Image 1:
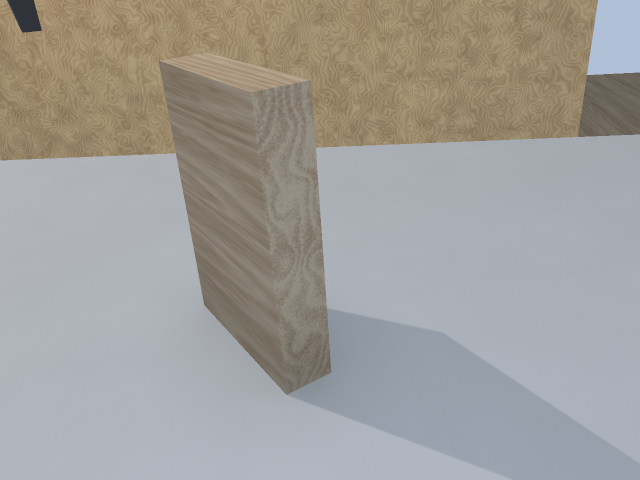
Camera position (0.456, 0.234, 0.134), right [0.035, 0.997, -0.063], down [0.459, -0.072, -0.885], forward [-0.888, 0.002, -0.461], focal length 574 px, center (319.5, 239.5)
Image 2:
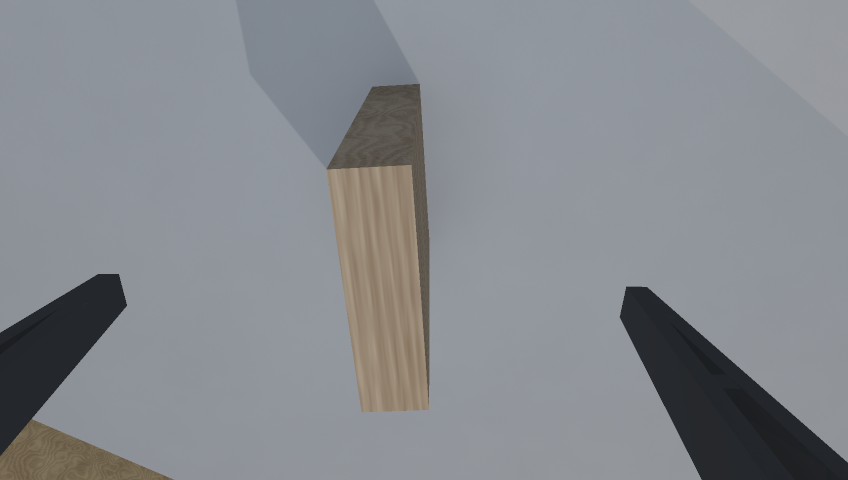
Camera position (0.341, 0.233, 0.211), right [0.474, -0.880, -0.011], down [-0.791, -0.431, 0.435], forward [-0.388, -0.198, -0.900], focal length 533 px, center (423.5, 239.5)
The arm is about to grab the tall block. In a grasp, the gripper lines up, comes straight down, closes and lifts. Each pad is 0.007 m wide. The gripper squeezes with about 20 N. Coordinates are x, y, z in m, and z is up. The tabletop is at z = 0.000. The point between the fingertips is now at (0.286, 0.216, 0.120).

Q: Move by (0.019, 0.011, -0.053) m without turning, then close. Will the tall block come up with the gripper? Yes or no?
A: Yes
